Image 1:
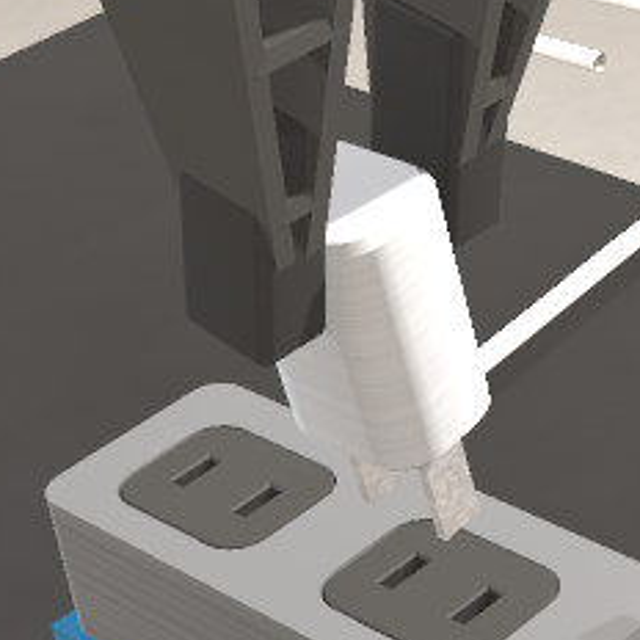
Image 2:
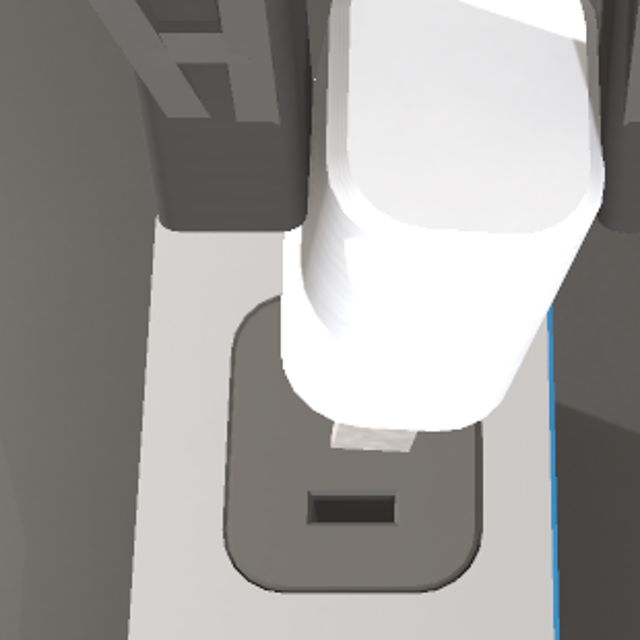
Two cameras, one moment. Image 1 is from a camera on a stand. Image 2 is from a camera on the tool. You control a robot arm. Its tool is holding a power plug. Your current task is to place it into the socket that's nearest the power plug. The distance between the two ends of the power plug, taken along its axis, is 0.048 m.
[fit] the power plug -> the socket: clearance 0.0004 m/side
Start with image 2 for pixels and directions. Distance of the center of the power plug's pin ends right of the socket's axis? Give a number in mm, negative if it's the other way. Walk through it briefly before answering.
Lower end at (371, 370), socket at (354, 438)
Gap along the axis ≈ 14.2 mm
Pushed straight in, it lands at (376, 429)
Its miss has a component of 22.3 px right
Scale that way ≈ 11.35 px/mm
Offset = 22.3 / 11.35 = 2.0 mm
Final answer: 2.0
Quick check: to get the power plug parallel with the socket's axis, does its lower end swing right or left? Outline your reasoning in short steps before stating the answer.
Lower end at (371, 370)
30 mm back along its center line: (425, 212)
If it were straight, that would be at (357, 212)
The difference has a component of 68.3 px right
At about 14.18 px/mm, that's 68.3 / 14.18 = 4.8 mm
Its top leans asin(4.8 / 30) = 9° that way, so its lower end points left
Final answer: Right
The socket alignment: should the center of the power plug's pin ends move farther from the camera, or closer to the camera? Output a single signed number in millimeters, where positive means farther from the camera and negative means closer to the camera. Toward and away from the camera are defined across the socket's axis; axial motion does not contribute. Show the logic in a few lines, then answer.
Image 2: lower end at (371, 370), socket at (354, 438)
Image 1: lower end at (421, 507), socket at (439, 587)
Let g be the gap along the axis, d the offset away from image 2's camera, and s the offset to the right in image 2
s ≈ 2.0 mm
In image 2 it looks 5.4 mm out along the axis: 0.34 g + 0.94 d - 0.01 s = 5.4
In image 1 it looks 10.1 mm out along the axis: 0.79 g - 0.4 d - 0.46 s = 10.1
Solving: g = 14.3 mm, d = 0.6 mm
Final answer: -0.6
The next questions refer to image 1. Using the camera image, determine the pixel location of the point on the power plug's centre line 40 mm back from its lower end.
(345, 251)
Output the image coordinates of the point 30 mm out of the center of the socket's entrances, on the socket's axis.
(412, 391)
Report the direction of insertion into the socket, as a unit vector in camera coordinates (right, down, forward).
[0.11, 0.79, 0.60]
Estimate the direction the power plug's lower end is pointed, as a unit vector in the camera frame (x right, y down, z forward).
[0.21, 0.70, 0.69]
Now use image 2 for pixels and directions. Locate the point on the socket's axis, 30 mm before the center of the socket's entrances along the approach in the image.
(339, 303)
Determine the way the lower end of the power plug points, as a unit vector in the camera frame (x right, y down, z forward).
[-0.16, 0.45, 0.88]
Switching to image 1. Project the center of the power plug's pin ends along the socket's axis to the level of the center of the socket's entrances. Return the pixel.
(434, 597)
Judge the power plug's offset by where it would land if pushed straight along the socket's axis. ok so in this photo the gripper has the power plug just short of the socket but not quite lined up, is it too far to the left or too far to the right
too far to the left
